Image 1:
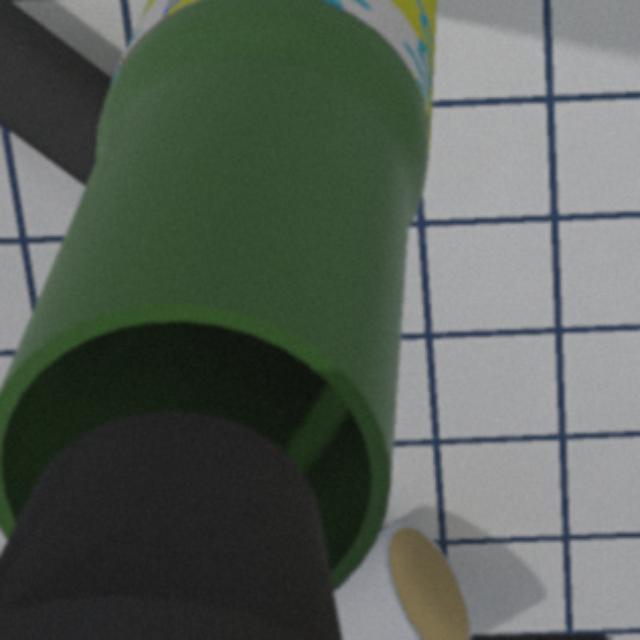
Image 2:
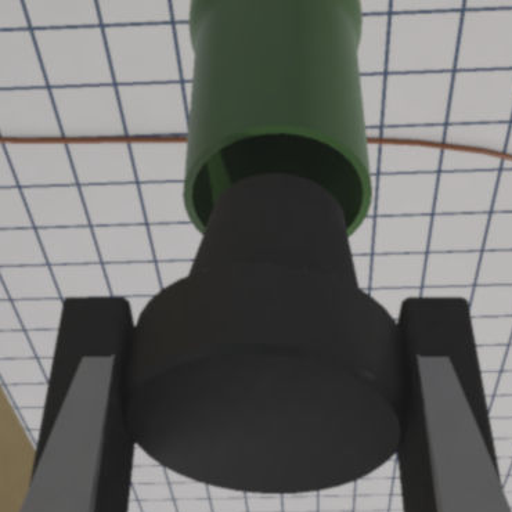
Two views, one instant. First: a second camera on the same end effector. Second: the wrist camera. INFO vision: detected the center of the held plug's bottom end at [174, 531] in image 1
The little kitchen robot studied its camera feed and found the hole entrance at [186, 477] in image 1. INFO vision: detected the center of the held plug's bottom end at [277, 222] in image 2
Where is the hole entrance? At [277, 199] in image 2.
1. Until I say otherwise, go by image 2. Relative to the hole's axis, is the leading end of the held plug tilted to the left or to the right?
Right

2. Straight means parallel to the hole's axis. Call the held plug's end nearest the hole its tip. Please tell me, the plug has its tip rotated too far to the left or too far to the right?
Too far to the right.

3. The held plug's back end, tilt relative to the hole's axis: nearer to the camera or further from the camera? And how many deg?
0°
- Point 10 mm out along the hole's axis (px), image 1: [164, 571]
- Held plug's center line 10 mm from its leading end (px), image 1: [158, 635]
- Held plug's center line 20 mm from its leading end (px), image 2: [271, 315]
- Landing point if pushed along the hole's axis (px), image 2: [277, 198]
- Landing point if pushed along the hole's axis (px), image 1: [186, 479]
